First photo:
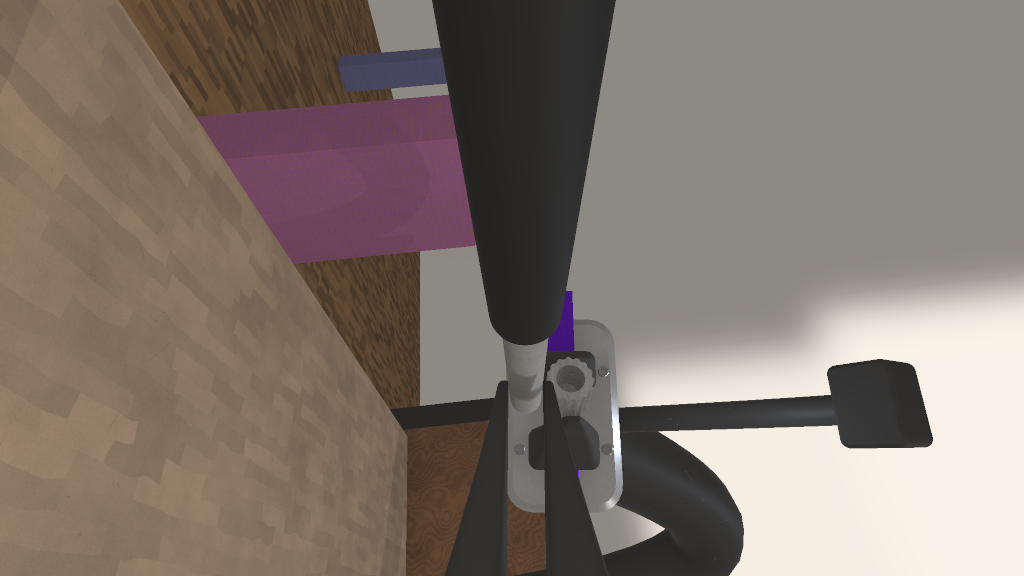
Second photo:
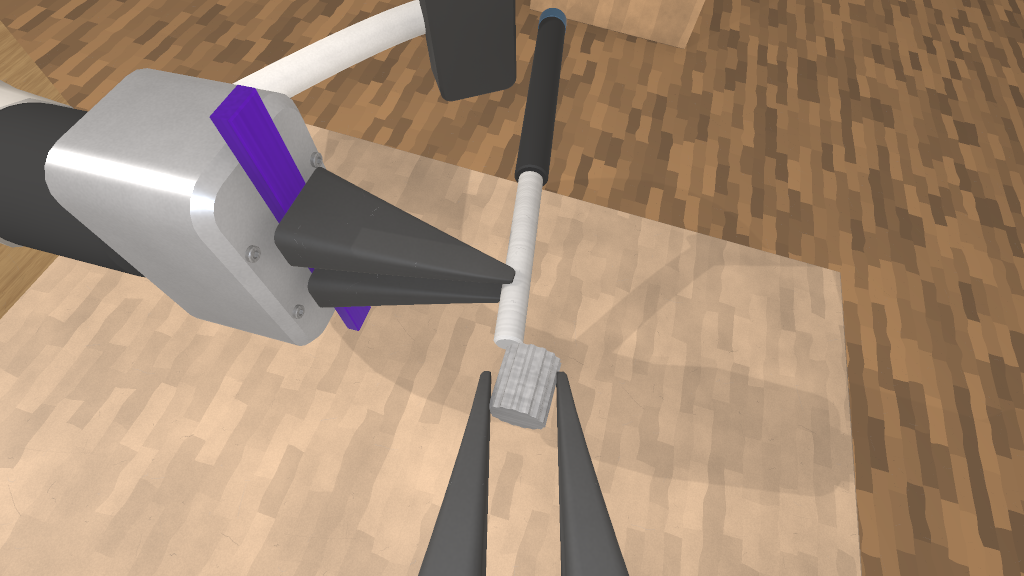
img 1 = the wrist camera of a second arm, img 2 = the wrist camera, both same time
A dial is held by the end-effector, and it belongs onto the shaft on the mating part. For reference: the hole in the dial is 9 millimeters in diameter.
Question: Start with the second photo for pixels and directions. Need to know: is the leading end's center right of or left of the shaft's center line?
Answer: Right

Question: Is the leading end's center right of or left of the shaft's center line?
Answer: Right

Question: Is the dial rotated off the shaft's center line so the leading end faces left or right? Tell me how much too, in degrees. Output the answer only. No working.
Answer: Right, 9.0°

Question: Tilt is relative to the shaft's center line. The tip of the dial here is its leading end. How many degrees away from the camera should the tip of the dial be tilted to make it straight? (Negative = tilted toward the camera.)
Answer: 2.5°

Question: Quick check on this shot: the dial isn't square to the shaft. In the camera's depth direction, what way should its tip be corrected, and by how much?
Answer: Away from the camera, 2.5°

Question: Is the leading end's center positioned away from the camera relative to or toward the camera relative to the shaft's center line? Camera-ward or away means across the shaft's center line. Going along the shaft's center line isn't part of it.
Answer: Toward

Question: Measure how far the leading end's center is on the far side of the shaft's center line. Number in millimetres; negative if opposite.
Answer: -14.3
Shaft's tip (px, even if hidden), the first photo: (525, 398)
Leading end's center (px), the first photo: (570, 378)
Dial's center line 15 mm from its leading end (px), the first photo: (565, 397)
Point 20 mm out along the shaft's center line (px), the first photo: (525, 412)
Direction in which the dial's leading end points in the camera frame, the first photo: [0.02, -0.56, -0.83]
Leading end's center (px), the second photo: (533, 356)
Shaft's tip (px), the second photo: (508, 344)
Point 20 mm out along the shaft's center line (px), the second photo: (498, 411)
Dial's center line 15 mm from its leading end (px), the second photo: (517, 411)
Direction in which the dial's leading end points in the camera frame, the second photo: [0.27, -0.84, 0.47]
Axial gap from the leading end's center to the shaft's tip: 8.8 mm
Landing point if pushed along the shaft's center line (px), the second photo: (537, 325)
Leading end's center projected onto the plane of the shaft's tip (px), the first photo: (572, 370)
